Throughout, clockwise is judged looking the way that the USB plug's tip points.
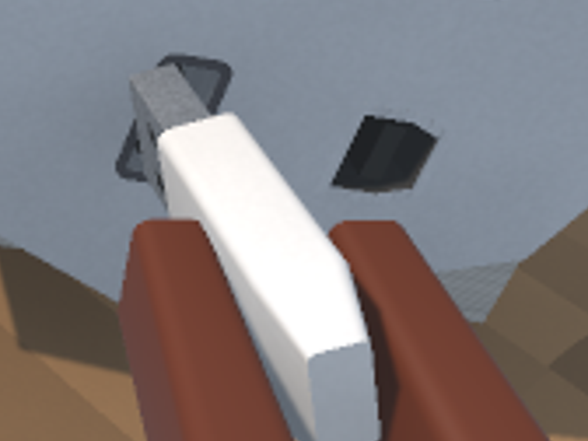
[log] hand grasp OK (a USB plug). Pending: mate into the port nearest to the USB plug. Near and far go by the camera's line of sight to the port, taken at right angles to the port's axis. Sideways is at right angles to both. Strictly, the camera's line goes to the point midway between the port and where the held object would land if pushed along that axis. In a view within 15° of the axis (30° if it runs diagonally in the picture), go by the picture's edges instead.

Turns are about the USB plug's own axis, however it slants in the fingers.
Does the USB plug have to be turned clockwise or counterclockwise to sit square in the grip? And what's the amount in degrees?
16° clockwise

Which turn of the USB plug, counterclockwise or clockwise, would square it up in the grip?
clockwise
